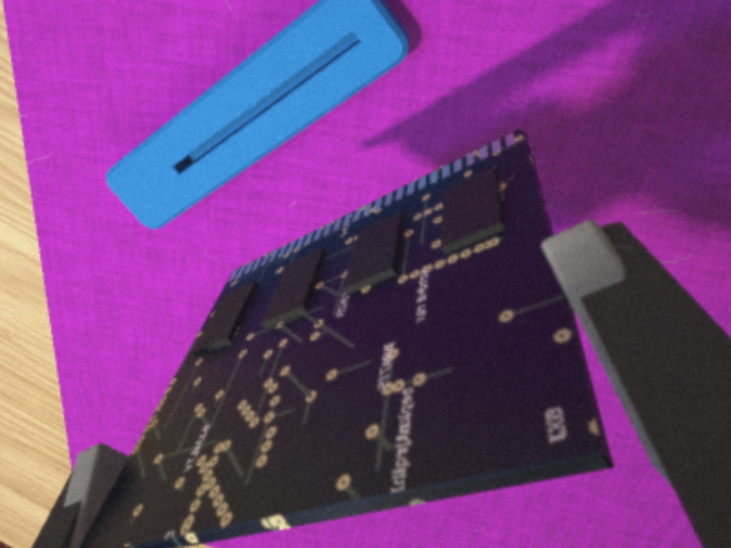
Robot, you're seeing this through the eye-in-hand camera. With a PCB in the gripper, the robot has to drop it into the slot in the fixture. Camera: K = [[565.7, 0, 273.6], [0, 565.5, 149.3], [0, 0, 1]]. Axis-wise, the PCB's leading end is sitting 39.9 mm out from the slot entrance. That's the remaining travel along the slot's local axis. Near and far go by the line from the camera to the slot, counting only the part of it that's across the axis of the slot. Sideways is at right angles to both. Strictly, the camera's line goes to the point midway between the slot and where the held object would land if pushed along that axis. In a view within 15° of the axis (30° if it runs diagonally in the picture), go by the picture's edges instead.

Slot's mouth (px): (258, 109)
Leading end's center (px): (359, 212)
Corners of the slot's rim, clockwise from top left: (173, 166), (353, 32), (360, 41), (179, 174)
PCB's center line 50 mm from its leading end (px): (276, 504)
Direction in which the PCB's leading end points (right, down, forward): [0.28, -0.43, 0.86]
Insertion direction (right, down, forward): [0.23, -0.40, 0.89]
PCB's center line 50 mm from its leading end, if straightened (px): (301, 495)
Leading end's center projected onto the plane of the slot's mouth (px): (377, 126)
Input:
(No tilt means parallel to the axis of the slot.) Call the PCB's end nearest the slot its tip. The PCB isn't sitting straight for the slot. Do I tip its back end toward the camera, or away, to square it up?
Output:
Toward
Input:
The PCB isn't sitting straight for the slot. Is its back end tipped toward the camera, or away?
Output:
Away
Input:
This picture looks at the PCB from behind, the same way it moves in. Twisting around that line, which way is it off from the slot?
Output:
Clockwise.
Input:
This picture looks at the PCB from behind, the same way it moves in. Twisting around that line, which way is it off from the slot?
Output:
Clockwise.
